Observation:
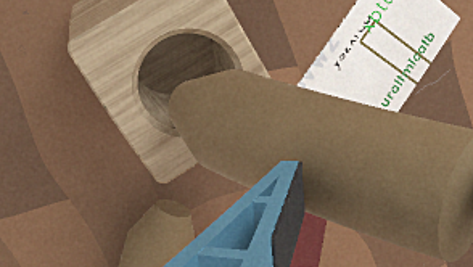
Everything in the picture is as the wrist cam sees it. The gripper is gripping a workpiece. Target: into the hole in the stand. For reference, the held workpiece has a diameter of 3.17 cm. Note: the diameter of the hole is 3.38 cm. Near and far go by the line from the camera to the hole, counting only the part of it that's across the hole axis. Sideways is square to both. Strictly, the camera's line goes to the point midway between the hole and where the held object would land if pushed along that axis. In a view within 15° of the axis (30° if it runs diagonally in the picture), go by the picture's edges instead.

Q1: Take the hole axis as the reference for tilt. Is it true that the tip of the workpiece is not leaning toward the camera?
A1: No
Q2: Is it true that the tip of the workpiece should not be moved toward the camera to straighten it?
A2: Yes
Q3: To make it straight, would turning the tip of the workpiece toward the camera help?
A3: No
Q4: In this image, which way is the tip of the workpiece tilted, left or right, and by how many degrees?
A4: Left, 27 degrees
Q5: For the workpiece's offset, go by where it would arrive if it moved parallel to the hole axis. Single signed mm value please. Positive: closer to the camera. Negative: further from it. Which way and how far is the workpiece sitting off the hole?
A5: -2.8
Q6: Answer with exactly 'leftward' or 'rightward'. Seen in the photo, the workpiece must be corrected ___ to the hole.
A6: rightward
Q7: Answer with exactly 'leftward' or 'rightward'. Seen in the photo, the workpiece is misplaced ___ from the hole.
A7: leftward
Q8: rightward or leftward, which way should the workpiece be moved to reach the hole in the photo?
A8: rightward
